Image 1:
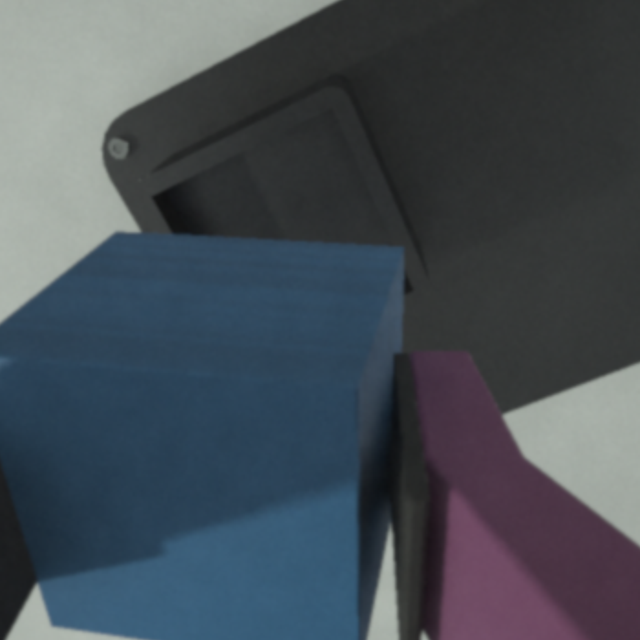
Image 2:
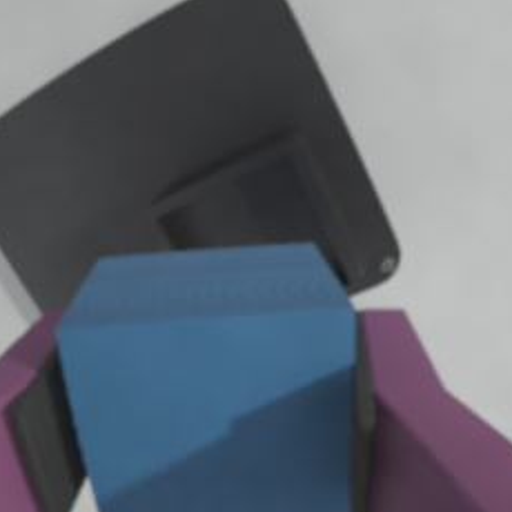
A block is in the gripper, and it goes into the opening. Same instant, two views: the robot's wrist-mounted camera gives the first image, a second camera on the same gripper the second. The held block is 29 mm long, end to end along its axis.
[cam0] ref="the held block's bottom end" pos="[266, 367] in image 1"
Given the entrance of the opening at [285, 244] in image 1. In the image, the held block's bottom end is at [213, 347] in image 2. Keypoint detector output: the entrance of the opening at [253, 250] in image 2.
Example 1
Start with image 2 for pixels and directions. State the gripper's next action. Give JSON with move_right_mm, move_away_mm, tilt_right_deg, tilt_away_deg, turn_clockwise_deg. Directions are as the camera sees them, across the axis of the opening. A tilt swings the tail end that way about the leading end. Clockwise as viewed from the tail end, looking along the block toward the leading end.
{"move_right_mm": 2.2, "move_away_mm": 0.4, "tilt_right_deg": -8, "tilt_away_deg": 8, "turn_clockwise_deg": -25}
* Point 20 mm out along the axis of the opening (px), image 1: [274, 282]
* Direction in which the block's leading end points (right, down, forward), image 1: [0.18, -0.52, 0.84]
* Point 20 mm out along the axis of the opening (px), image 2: [244, 284]
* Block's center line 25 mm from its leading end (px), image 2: [216, 430]
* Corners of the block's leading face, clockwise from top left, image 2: [99, 257], [312, 242], [314, 424], [129, 440]
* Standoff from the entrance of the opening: 48 mm
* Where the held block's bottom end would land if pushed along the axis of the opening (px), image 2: [245, 246]
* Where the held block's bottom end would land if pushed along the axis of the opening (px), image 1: [296, 250]
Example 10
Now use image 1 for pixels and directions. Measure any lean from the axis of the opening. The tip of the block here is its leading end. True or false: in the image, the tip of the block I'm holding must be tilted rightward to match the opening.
False
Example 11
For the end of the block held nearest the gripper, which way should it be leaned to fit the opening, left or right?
right
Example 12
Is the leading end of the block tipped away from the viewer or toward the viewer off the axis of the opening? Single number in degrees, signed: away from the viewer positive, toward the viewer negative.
-8
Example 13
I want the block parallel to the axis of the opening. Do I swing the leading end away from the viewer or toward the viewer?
Away
